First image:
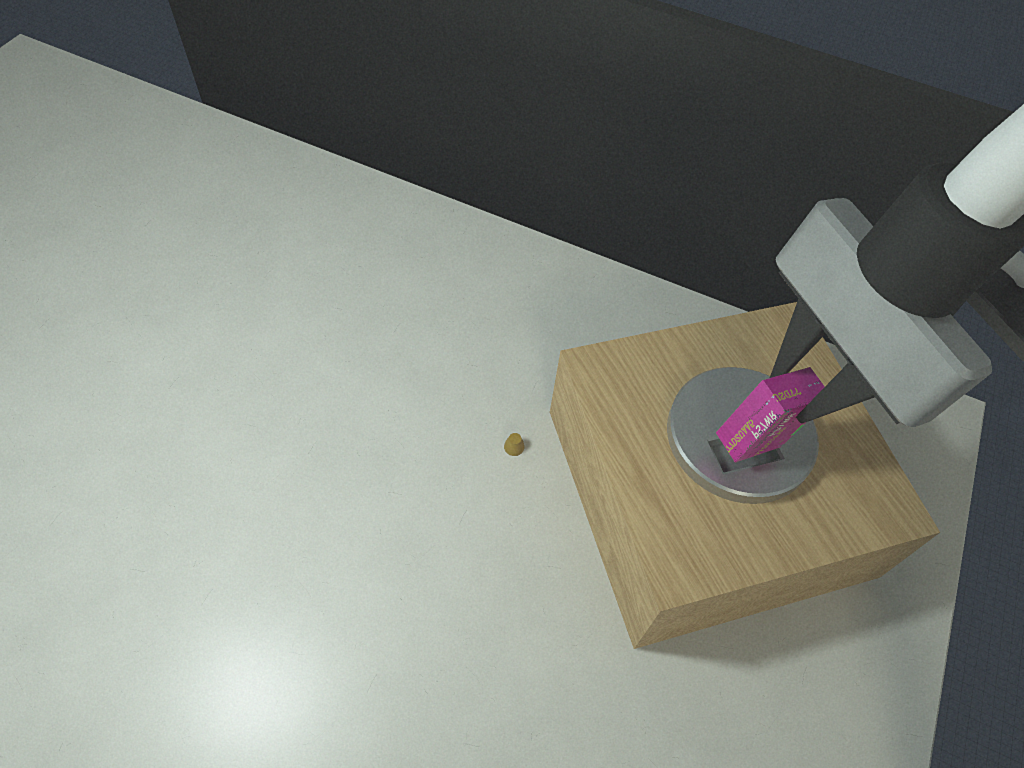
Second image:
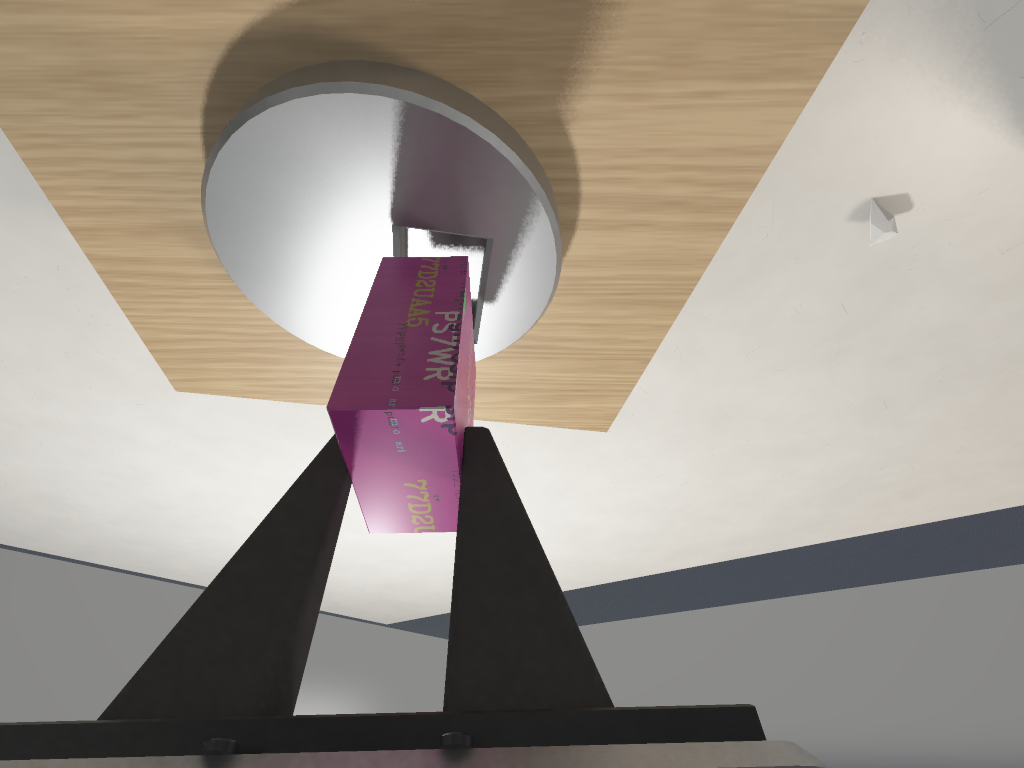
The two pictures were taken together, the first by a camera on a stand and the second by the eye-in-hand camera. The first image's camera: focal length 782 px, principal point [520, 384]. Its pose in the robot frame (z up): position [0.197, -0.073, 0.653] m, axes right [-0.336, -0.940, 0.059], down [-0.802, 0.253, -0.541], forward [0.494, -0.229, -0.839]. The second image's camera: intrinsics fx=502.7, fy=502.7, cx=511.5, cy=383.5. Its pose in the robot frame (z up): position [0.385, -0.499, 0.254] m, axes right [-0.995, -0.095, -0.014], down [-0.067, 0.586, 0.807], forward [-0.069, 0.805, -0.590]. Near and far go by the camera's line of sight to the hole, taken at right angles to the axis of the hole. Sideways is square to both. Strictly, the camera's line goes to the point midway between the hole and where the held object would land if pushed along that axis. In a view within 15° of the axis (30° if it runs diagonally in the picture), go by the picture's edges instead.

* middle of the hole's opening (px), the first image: [745, 448]
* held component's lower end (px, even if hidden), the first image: [748, 440]
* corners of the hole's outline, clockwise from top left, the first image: [709, 439], [765, 426], [781, 457], [724, 471]
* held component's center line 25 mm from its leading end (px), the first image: [764, 423]
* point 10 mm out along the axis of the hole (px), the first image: [749, 442]
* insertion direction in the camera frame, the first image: [-0.06, 0.54, 0.84]
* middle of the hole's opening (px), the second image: [439, 291]
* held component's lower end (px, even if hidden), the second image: [433, 319]
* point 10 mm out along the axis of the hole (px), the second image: [437, 311]
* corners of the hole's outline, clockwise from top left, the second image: [398, 230], [486, 242], [472, 340], [401, 332]
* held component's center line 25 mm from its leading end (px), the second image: [425, 363]
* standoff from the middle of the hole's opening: 0.013 m
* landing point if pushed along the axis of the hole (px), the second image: [437, 294]
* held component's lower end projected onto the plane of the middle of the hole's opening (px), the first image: [743, 447]
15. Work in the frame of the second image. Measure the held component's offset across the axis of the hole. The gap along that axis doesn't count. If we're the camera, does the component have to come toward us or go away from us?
toward us
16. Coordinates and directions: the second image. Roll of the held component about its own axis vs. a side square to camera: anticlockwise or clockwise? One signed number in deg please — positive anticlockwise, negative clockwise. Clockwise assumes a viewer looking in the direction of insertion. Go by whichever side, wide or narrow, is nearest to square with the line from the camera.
14
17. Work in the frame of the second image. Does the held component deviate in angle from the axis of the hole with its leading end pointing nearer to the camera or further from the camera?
further
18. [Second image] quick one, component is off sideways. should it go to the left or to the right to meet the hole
to the right
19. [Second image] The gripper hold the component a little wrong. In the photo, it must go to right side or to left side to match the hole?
Right side
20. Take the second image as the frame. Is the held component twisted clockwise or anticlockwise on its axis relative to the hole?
anticlockwise
